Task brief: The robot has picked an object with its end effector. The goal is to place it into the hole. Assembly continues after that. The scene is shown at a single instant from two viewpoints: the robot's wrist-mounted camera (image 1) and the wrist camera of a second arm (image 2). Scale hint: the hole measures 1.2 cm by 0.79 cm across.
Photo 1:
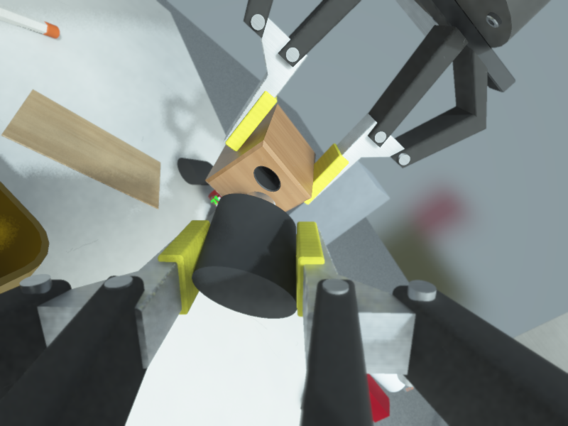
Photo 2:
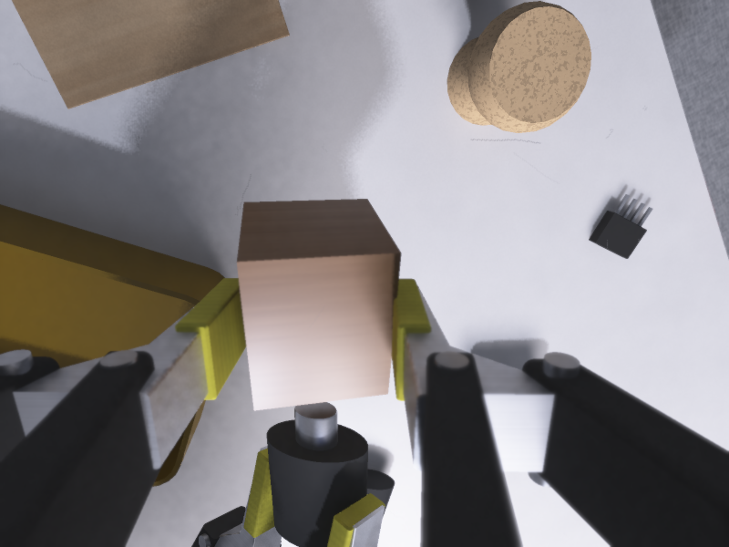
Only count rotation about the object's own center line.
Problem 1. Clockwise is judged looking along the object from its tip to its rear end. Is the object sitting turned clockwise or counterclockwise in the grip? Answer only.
Counterclockwise
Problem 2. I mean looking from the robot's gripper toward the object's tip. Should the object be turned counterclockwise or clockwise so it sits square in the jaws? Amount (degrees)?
Counterclockwise, 28°
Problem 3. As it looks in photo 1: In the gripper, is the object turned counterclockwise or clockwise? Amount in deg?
Clockwise, 28°
